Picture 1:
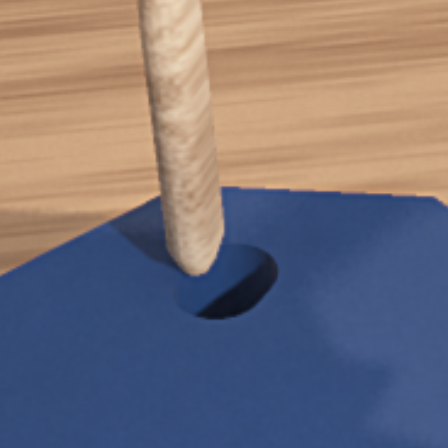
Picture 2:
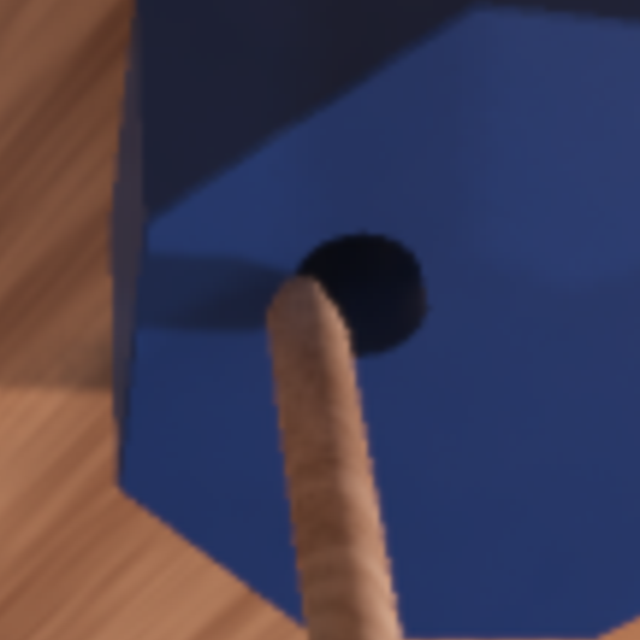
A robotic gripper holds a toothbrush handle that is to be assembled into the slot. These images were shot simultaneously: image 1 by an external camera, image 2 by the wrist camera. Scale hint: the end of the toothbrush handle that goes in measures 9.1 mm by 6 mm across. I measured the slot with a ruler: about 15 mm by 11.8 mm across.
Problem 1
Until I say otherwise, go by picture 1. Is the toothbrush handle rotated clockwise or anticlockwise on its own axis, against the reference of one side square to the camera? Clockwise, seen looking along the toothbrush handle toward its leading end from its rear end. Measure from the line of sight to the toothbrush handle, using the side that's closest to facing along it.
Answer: Clockwise
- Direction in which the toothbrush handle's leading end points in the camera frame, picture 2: [-0.13, -0.72, 0.68]
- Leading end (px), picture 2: [303, 299]
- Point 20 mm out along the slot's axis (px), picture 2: [391, 454]
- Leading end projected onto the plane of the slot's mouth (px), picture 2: [303, 298]
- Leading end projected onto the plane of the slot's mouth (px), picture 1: [198, 262]
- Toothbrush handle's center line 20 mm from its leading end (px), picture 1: [184, 137]
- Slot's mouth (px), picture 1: [225, 280]
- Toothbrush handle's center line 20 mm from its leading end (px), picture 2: [327, 458]
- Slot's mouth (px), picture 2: [360, 297]
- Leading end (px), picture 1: [198, 261]
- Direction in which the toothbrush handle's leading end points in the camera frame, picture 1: [0.06, 0.72, 0.69]
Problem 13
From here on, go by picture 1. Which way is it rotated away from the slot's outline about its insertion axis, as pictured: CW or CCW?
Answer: CCW
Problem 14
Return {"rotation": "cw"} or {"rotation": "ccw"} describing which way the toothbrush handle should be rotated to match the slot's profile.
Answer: {"rotation": "cw"}
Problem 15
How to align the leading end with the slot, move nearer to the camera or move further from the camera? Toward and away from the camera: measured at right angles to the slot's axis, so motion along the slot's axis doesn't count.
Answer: Nearer
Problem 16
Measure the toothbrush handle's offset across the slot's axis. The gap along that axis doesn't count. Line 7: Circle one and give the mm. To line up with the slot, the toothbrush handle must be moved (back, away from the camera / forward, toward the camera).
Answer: Forward, toward the camera, 4.2 mm
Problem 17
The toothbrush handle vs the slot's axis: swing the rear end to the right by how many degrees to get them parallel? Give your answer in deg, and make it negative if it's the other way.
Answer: 0
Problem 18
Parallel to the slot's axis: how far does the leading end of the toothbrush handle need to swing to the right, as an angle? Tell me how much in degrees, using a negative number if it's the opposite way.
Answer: 0
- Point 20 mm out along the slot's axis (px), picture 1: [213, 157]
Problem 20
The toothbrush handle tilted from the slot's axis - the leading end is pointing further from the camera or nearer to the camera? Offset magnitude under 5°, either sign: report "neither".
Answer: neither
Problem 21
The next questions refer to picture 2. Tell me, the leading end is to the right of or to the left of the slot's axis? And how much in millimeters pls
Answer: Left, 5.1 mm
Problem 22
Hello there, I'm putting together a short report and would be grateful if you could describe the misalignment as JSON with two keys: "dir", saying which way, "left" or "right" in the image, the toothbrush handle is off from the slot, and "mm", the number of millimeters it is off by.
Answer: {"dir": "left", "mm": 5.1}
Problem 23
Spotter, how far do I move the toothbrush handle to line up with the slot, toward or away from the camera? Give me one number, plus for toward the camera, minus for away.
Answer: -1.1 mm
